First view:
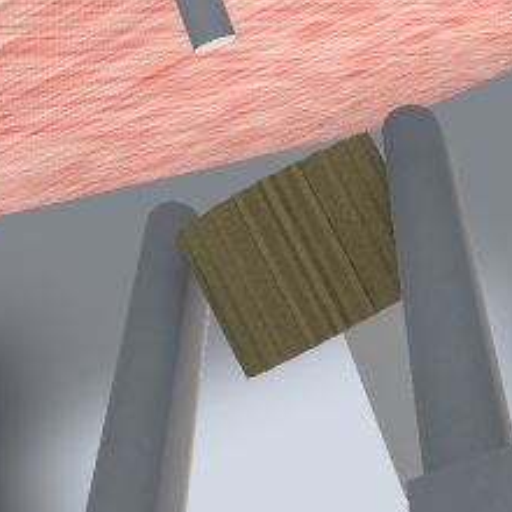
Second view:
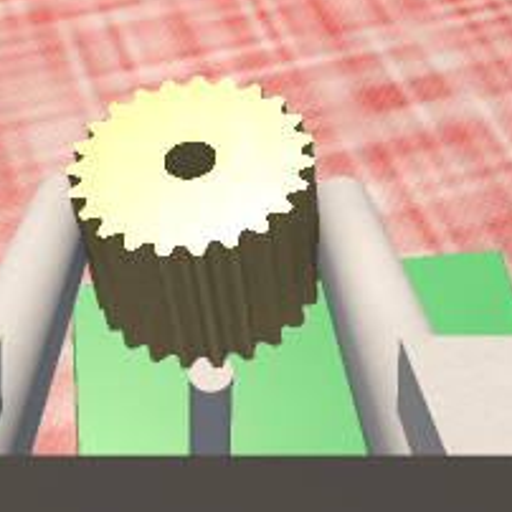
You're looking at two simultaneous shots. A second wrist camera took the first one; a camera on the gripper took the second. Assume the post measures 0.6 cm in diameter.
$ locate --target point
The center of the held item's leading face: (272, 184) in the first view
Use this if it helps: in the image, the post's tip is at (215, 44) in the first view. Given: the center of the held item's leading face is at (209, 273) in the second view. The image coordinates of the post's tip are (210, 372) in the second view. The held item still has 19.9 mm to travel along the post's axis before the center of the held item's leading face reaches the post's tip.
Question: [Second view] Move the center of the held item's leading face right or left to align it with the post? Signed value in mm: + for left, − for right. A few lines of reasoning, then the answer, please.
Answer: Leading end at (209, 273), post at (210, 372)
Gap along the axis ≈ 19.9 mm
Pushed straight on, it lands at (208, 367)
Its miss has a component of 2.7 px left
Scale that way ≈ 7.48 px/mm
Offset = 2.7 / 7.48 = 0.4 mm
So: -0.4

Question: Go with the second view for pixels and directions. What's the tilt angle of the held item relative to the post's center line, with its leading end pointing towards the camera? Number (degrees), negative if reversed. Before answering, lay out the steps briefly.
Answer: If it were straight, the held item would be seen about 39° from end-on
It's seen about 40° from end-on
Its back end leans 40 - 39 = 1° away from the camera, so its leading end points towards the camera
So: 1

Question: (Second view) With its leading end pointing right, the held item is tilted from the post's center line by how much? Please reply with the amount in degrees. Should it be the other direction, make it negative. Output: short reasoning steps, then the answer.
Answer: Leading end at (209, 273)
20 mm back along its center line: (190, 160)
If it were straight, that would be at (211, 161)
The difference has a component of 21.0 px left
At about 8.77 px/mm, that's 21.0 / 8.77 = 2.4 mm
Its back end leans asin(2.4 / 20) = 7° that way, so its leading end points right
So: 7
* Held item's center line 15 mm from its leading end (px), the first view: (327, 288)
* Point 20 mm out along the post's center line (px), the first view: (269, 186)
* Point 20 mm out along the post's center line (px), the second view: (212, 277)
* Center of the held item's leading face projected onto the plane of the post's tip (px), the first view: (219, 43)
